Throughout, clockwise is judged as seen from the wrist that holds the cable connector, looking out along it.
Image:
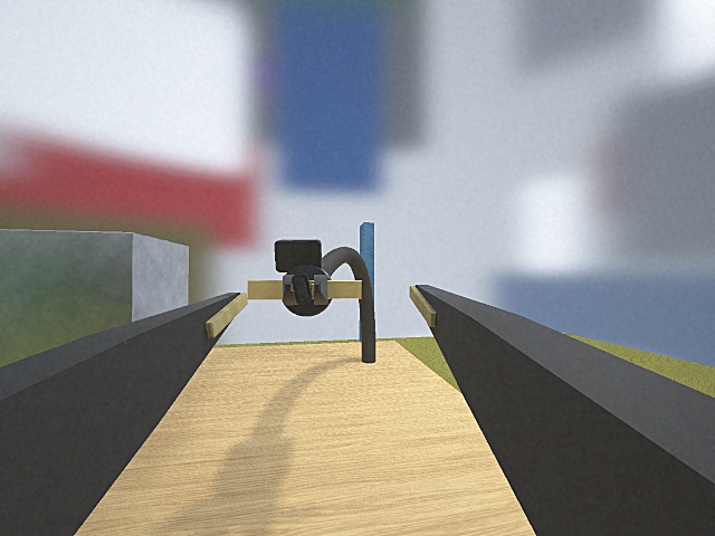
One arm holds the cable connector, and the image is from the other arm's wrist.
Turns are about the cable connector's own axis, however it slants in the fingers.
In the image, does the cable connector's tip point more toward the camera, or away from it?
toward
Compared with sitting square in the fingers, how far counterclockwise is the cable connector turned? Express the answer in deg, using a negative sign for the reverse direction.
-12
